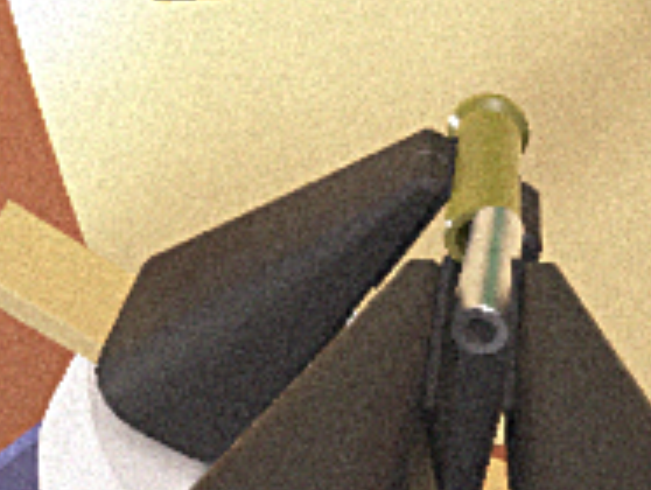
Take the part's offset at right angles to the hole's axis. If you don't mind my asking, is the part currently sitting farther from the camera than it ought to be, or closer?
closer

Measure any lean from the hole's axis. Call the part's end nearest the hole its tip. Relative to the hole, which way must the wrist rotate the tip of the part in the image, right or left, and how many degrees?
Left, 4 degrees

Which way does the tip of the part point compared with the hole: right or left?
Right

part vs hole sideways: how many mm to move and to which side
2.2 mm, left

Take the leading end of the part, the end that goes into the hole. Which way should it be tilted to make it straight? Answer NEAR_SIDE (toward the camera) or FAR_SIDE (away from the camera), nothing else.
NEAR_SIDE

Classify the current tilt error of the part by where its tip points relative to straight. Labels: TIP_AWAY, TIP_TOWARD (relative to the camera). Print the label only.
TIP_AWAY
